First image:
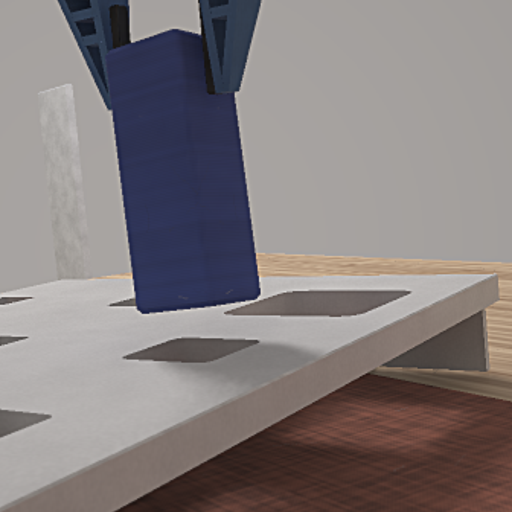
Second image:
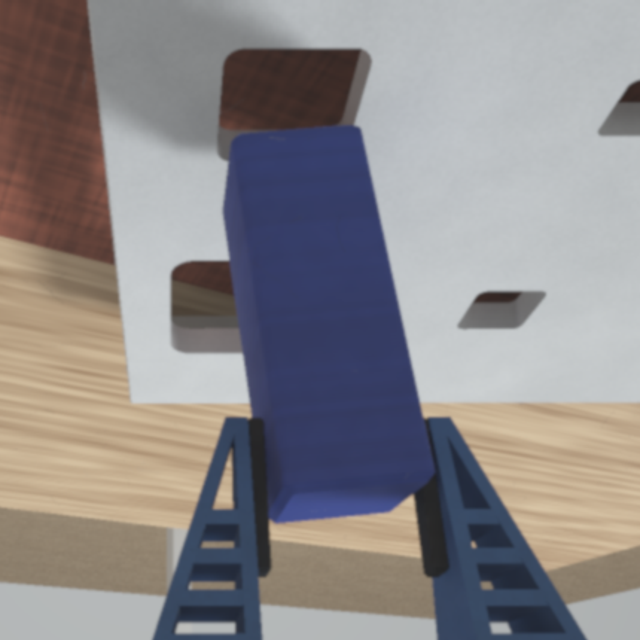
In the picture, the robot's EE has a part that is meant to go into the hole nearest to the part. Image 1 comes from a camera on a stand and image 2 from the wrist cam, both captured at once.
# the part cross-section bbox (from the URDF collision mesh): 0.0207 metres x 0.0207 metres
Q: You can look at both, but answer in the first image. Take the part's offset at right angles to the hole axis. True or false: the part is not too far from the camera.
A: False
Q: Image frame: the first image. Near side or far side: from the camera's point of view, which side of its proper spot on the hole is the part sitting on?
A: Far side
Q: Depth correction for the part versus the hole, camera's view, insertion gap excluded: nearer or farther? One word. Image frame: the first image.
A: nearer
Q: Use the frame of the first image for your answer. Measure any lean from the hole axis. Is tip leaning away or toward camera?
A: toward
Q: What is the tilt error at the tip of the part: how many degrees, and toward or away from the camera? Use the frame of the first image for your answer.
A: 7° toward the camera
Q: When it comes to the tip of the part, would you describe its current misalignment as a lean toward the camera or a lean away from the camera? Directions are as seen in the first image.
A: Toward
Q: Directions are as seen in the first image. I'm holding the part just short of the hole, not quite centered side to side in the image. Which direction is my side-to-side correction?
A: Leftward.
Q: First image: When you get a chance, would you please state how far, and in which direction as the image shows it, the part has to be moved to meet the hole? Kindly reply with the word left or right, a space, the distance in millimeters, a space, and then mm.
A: left 2.7 mm
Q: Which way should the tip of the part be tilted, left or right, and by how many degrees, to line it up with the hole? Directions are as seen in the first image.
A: Left, 2 degrees
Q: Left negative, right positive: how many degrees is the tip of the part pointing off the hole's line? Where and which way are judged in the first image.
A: 2°
